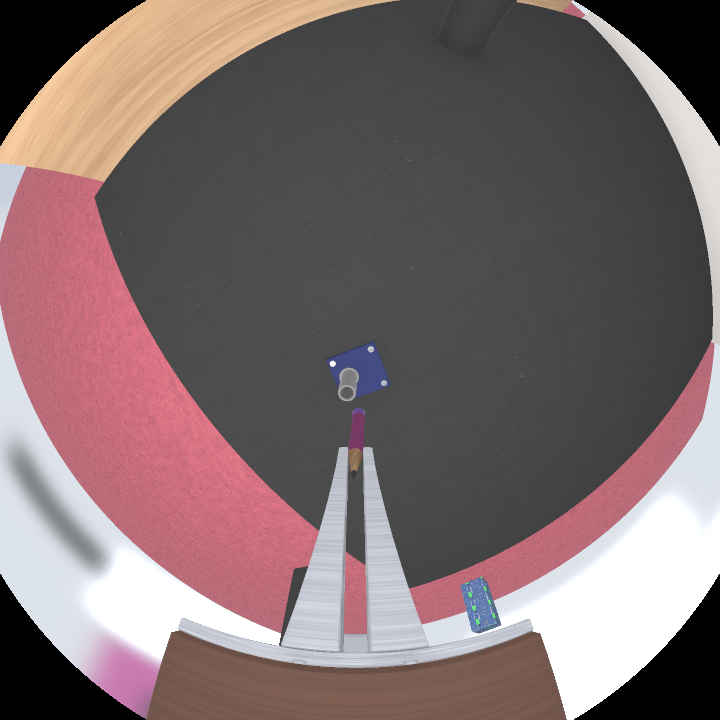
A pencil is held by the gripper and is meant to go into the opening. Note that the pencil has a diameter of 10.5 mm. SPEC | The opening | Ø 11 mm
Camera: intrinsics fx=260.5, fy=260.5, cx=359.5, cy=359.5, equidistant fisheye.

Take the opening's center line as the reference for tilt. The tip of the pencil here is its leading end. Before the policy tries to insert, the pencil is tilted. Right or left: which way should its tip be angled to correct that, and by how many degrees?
Left, 2 degrees
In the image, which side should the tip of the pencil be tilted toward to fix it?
Left
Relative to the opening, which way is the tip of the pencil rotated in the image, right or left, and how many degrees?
Right, 2 degrees
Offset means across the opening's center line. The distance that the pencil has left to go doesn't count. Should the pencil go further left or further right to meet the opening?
left
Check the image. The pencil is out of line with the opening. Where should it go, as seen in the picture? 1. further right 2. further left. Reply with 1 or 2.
2
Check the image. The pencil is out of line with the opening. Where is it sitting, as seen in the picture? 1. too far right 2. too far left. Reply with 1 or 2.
1
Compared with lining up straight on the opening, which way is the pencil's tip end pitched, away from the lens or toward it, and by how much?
Away from the lens, 4°
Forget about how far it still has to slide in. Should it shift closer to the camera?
Yes
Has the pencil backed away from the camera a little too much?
Yes
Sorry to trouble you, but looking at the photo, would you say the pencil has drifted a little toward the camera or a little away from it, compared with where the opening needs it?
away
